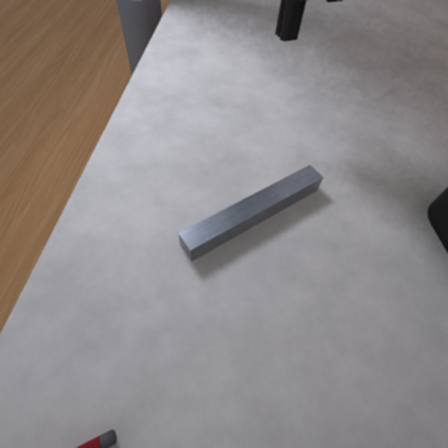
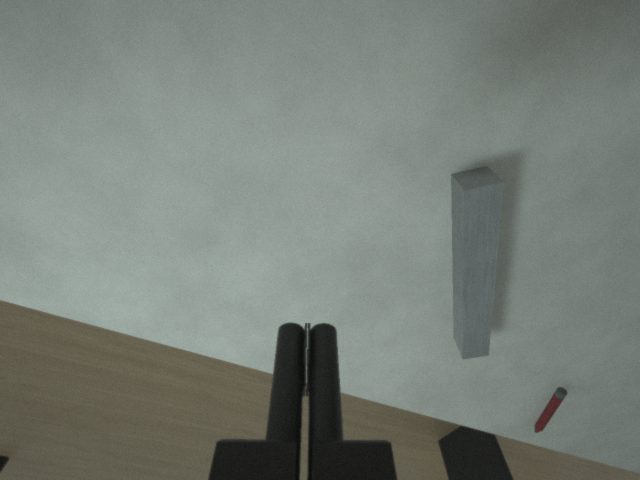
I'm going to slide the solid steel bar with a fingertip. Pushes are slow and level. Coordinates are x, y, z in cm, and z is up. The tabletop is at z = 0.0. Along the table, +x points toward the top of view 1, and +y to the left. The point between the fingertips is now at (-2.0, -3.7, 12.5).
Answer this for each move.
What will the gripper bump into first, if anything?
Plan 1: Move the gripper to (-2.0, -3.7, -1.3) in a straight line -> The table
